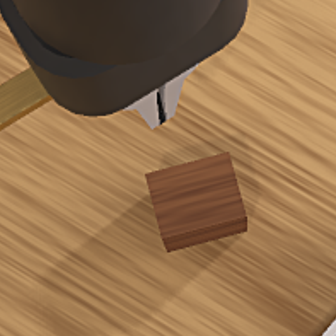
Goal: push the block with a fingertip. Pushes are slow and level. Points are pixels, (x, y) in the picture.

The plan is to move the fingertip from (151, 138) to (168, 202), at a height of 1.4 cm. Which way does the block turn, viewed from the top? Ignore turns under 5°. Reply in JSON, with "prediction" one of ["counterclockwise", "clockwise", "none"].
{"prediction": "counterclockwise"}
